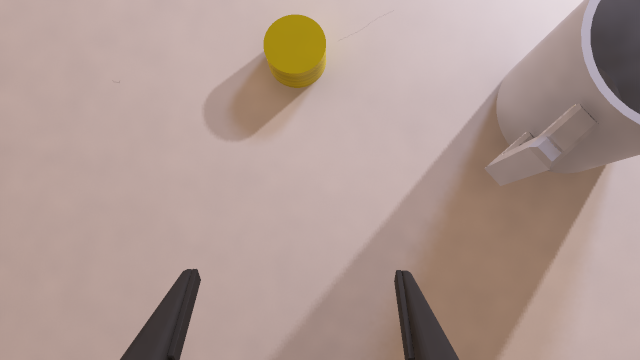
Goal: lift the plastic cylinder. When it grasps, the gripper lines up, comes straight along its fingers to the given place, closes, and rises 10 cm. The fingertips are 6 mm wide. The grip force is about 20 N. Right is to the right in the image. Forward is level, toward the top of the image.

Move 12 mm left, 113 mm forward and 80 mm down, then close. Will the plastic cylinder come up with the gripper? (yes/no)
yes
